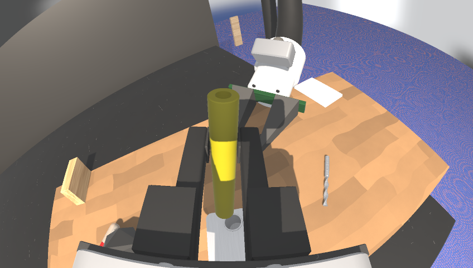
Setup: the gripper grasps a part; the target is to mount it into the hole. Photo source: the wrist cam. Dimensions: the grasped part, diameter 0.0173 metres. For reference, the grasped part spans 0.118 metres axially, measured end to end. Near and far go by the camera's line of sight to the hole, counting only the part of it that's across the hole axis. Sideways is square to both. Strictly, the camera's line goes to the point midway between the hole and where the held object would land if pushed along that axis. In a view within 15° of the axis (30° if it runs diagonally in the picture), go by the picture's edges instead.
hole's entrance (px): (232, 222)
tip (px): (224, 210)
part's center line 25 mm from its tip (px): (224, 196)
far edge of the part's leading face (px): (220, 203)
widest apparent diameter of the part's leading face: 19 px
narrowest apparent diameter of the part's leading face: 16 px
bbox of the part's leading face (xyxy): [215, 203, 233, 218]
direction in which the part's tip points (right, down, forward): [-0.03, 0.78, 0.63]
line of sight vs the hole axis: 23°

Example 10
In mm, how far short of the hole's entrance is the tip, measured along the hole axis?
Can't tell exactly at this size: about 34 to 58 mm. A closer look would help.
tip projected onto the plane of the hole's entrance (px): (232, 224)

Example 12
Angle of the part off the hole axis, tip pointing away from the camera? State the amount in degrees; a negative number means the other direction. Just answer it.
0

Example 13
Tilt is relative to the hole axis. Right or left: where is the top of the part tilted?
right

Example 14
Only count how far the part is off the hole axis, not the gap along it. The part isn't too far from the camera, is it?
No, it isn't.
